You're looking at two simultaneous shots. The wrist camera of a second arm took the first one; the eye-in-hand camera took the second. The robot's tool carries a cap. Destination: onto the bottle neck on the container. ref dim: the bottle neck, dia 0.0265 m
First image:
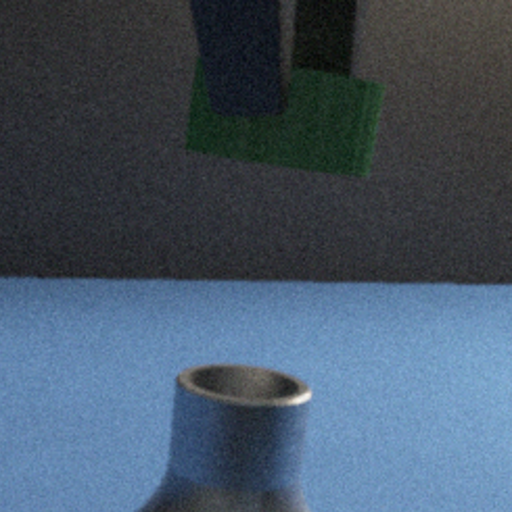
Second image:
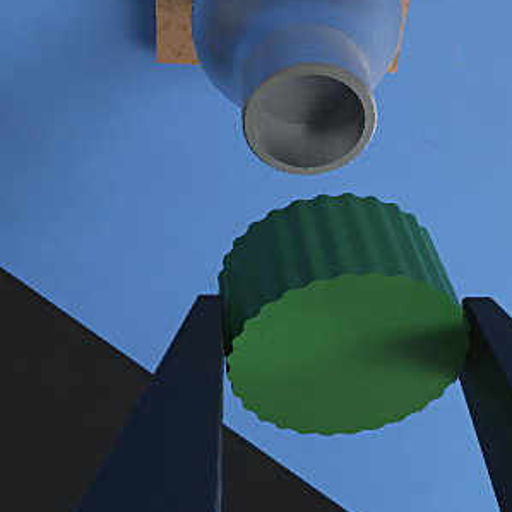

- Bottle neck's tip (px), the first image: (243, 382)
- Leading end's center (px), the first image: (276, 162)
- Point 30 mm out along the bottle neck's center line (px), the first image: (260, 227)
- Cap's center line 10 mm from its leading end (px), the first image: (285, 105)
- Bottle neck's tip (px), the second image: (309, 122)
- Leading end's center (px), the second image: (326, 278)
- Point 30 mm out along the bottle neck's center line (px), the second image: (322, 220)
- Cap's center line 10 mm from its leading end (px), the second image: (339, 327)
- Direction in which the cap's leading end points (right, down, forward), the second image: [-0.05, -0.58, 0.82]
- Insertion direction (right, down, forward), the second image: [0.04, -0.56, 0.83]
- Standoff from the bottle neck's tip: 42.1 mm
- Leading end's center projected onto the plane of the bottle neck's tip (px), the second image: (307, 130)
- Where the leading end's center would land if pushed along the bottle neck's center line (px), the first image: (251, 384)
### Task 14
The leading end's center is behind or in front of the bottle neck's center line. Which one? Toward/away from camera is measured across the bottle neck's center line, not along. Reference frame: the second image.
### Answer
Behind
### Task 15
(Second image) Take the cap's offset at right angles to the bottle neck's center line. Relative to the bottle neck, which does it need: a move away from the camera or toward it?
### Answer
toward
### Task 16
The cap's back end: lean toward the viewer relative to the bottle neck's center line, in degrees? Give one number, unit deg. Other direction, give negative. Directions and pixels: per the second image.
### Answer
-2
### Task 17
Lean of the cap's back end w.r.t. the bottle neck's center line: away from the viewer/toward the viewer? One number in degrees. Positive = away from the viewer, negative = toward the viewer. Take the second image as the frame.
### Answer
+2
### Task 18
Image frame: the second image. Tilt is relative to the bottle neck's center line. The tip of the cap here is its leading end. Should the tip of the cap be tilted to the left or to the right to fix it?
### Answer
The tip should be tilted to the right.
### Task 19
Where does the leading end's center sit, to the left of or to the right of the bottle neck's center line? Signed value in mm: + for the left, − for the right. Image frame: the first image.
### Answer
-1.6
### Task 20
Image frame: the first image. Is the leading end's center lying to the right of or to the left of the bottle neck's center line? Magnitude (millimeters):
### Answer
1.6 mm right
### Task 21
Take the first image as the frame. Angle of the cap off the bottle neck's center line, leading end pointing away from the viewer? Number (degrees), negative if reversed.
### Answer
-5
